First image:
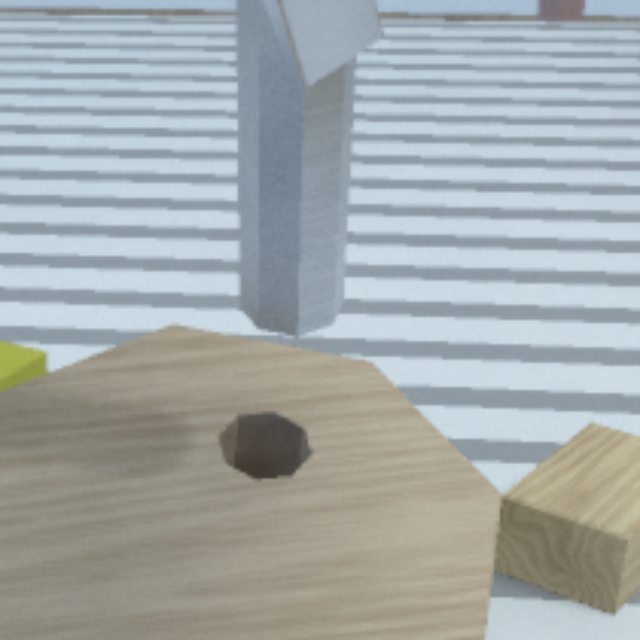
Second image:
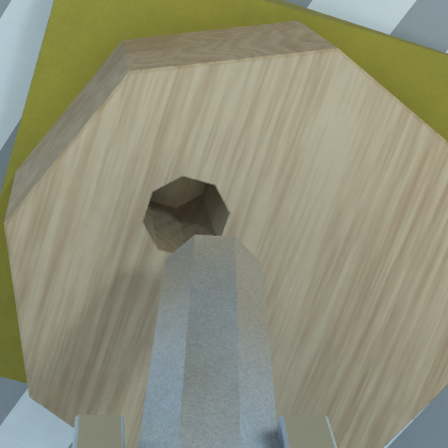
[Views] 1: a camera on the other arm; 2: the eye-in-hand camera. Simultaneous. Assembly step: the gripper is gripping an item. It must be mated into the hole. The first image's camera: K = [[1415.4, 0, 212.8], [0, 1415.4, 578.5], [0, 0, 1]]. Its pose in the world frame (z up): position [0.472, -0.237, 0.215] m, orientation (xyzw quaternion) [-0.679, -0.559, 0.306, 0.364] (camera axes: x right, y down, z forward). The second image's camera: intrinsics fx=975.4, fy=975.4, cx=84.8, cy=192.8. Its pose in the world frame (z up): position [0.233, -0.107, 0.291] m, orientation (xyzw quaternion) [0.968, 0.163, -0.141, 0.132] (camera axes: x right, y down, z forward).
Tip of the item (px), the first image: (291, 307)
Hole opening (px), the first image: (265, 444)
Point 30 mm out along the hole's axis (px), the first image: (277, 342)
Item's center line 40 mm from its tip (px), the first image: (295, 118)
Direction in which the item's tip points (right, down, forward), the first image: [0.02, 0.70, 0.72]
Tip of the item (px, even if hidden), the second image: (212, 278)
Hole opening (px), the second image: (186, 218)
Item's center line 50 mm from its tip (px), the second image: (209, 413)
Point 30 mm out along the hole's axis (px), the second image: (200, 266)
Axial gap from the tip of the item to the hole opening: 39.7 mm
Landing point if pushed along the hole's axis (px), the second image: (192, 212)
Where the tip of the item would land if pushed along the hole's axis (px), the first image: (273, 446)
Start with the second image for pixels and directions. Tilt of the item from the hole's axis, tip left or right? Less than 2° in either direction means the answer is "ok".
Right
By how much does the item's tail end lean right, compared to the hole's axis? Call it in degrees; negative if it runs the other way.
-7.7
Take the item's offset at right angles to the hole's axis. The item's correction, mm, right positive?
-1.7 mm
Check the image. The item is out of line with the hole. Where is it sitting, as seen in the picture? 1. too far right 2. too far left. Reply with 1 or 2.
1
